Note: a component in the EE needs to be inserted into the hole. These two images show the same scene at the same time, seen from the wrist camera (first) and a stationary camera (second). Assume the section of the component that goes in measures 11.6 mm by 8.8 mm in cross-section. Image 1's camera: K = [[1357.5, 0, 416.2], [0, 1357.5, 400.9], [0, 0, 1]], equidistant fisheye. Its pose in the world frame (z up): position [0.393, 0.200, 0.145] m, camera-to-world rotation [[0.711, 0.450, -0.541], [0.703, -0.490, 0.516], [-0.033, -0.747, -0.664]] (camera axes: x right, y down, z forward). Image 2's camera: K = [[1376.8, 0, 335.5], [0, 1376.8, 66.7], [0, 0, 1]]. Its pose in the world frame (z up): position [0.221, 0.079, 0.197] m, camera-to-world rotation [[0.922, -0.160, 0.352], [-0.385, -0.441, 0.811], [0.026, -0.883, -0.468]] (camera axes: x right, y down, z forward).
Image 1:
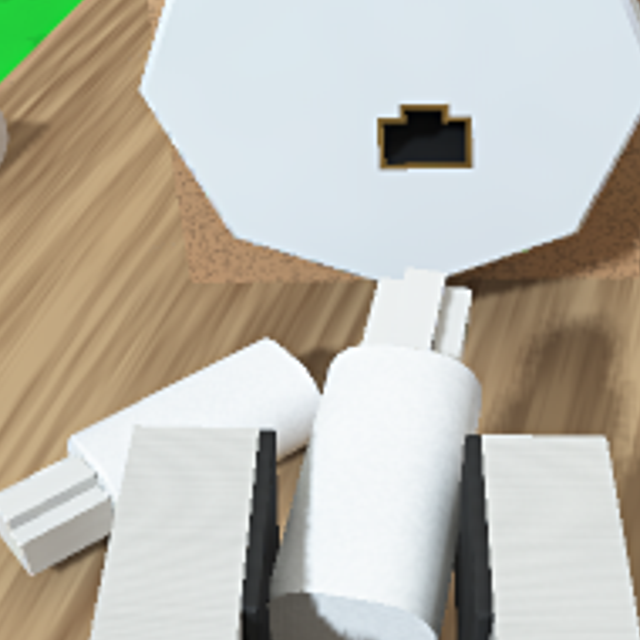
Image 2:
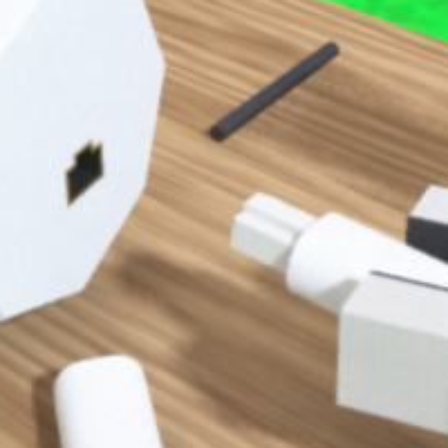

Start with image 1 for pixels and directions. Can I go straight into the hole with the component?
Not yet. Swing the component's tail end 7° to the right and 6° nearer to the camera, pivoting on its tip. Twist it 4° anticlockwise, as seen from its tail end. Shift the component 1 mm to the left and 1 mm nearer to the camera. Then guide it straight in.
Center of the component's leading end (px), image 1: (425, 301)
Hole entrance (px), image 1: (425, 143)
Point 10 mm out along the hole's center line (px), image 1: (423, 179)
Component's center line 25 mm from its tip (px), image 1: (391, 450)
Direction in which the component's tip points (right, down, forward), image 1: [0.16, -0.73, 0.67]
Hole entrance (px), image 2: (84, 173)
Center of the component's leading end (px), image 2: (248, 220)
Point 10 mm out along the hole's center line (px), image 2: (126, 185)
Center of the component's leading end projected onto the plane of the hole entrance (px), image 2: (87, 174)
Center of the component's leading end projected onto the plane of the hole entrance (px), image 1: (430, 146)
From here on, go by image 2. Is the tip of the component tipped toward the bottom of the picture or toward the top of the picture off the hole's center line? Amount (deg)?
9° up
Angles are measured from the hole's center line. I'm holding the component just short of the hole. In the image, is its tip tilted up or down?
Up
